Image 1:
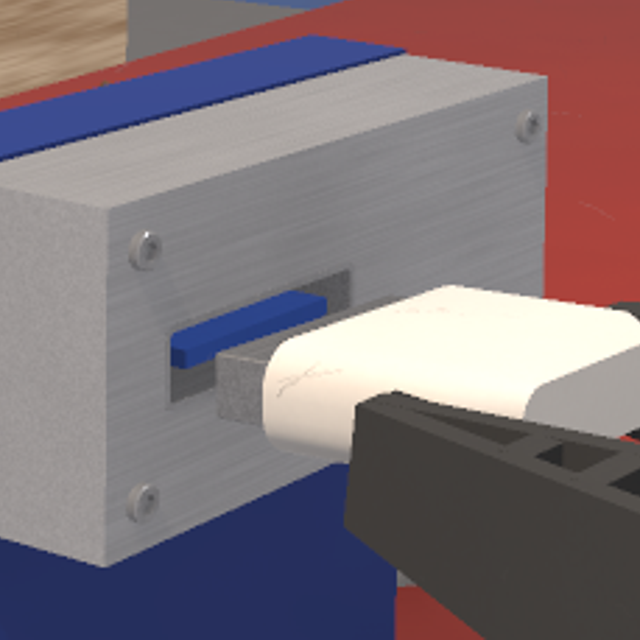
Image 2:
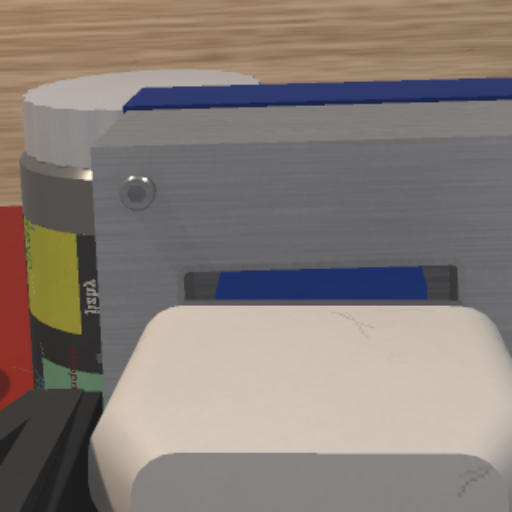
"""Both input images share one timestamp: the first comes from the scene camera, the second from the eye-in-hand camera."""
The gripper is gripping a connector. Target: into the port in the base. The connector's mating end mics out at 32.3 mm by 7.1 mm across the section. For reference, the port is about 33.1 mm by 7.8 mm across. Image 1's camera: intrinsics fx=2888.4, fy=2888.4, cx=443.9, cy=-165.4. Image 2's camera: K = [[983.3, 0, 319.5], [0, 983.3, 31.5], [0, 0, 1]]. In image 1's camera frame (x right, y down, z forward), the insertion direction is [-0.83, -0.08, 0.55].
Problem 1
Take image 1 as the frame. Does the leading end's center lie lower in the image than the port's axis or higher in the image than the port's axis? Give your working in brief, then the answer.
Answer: Leading end at [305, 353], port at [263, 333]
Gap along the axis ≈ 5.8 mm
Pushed straight in, it lands at [263, 344]
Its miss has a component of 10.3 px toward the bottom of the picture
Scale that way ≈ 9.14 px/mm
Offset = 10.3 / 9.14 = 1.1 mm
=> Lower

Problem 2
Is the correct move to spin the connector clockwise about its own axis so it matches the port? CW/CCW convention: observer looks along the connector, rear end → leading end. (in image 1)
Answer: No

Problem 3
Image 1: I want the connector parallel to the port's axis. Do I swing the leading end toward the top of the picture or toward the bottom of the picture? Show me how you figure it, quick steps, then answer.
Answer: Leading end at [305, 353]
30 mm back along its center line: [536, 393]
If it were straight, that would be at [537, 405]
The difference has a component of 12.1 px toward the top of the picture
At about 9.73 px/mm, that's 12.1 / 9.73 = 1.2 mm
Its rear end leans asin(1.2 / 30) = 2° that way, so its leading end points toward the bottom of the picture
=> Up

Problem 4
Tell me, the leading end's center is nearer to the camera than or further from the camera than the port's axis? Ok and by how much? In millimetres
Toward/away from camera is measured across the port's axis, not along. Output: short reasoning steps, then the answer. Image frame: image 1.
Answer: Image 1: leading end at [305, 353], port at [263, 333]
Image 2: leading end at [321, 329], port at [321, 299]
Let g be the gap along the axis, d the offset away from image 1's camera, and s the offset downward in image 1
s ≈ 1.1 mm
In image 1 it looks 5.0 mm out along the axis: 0.82 g + 0.58 d = 5.0
In image 2 it looks 0.0 mm across the axis (right is positive): 0.95 d - 0.33 s = 0.0
Solving: g = 5.8 mm, d = 0.4 mm
=> Further, 0.4 mm

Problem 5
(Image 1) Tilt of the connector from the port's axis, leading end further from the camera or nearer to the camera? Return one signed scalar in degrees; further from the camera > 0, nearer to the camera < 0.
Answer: 1
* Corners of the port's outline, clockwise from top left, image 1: [170, 333], [350, 267], [349, 333], [169, 405]
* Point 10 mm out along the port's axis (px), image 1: [336, 349]
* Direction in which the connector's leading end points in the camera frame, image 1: [-0.83, -0.04, 0.56]
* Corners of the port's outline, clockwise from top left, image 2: [183, 272], [457, 264], [458, 327], [186, 334]
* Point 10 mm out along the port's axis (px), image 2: [321, 334]
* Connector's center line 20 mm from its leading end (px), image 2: [320, 407]
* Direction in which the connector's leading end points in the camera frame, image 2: [0.01, -0.07, 1.00]
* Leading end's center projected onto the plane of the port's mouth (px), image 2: [321, 309]

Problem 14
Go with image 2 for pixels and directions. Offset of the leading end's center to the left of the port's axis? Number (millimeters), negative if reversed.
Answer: 0.0
